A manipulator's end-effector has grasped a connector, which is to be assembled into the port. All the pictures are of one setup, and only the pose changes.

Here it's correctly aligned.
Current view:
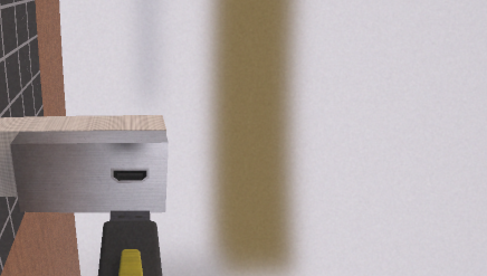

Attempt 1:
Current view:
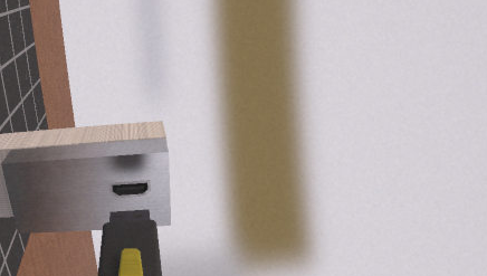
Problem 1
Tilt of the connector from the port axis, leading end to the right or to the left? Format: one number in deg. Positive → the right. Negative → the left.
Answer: 0
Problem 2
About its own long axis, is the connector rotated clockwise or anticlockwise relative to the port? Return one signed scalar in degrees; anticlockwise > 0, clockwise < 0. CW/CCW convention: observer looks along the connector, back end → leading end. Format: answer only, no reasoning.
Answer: 0
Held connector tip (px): (130, 215)
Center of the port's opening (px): (130, 189)
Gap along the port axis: 19.9 mm

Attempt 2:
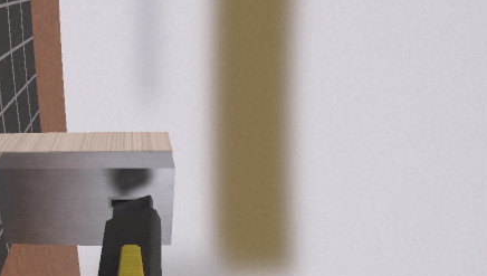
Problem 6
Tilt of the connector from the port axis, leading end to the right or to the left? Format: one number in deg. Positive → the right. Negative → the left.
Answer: 3
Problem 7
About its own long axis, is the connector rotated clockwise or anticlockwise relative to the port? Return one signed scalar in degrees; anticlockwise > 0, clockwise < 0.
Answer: 23
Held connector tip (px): (134, 204)
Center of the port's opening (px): (130, 205)
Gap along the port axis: 6.8 mm

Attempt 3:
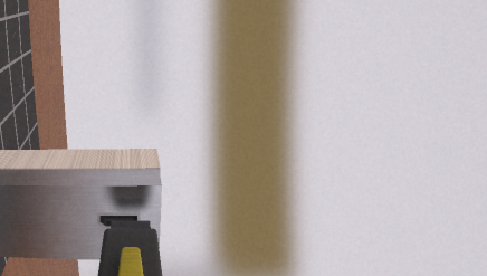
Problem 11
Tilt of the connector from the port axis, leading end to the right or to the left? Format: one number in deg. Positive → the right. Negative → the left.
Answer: 0
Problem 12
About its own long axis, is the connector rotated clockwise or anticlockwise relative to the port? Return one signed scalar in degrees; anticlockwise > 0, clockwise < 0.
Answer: 0
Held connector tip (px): (130, 225)
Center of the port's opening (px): (118, 221)
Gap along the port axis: 7.9 mm

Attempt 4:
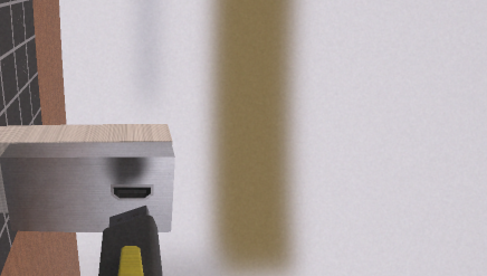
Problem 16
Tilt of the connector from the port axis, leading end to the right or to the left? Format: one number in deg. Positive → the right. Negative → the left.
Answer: 0
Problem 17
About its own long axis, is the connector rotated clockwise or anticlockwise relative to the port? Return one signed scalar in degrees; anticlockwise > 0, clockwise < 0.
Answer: 21
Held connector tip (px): (130, 215)
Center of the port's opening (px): (132, 192)
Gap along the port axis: 14.6 mm

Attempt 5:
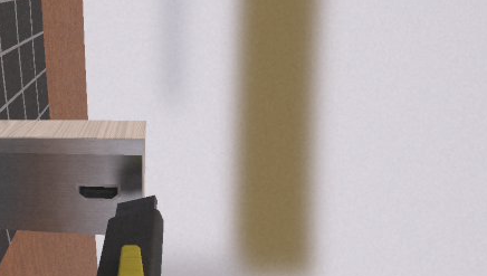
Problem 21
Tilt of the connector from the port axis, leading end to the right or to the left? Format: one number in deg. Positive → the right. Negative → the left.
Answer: 1
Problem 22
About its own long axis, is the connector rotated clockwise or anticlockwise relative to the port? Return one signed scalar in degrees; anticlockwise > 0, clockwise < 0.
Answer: 20
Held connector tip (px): (138, 203)
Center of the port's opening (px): (98, 192)
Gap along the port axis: 5.8 mm

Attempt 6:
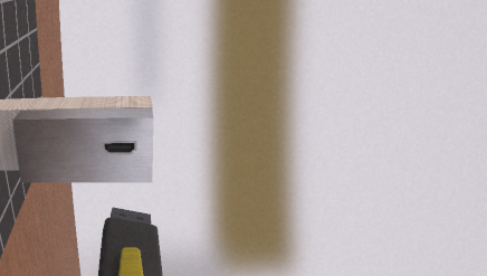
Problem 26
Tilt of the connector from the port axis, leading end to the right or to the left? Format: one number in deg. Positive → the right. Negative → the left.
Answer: 0
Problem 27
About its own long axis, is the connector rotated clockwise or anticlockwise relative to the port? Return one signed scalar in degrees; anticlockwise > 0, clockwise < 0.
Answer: -13
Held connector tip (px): (130, 215)
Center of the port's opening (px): (119, 147)
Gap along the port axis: 55.2 mm

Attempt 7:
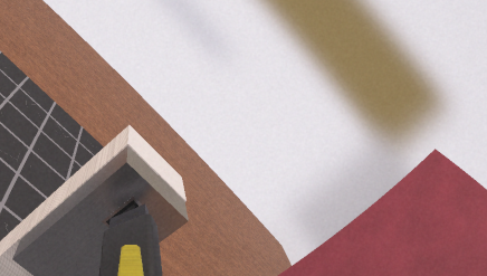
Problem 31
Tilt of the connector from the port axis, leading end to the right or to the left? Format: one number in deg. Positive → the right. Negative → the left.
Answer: -1
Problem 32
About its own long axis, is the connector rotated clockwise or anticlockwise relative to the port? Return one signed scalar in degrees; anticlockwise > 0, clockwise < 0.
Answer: -17
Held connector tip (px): (130, 215)
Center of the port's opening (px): (123, 215)
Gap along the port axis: 5.8 mm
